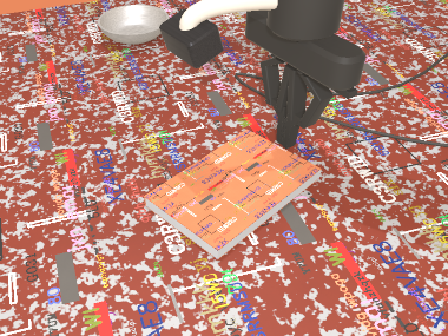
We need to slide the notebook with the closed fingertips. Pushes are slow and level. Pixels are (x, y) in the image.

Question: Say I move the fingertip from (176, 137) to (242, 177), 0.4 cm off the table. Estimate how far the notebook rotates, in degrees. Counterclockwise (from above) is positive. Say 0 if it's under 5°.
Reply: -21

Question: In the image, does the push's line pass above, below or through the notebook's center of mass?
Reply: Above it

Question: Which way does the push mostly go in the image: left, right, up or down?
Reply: right
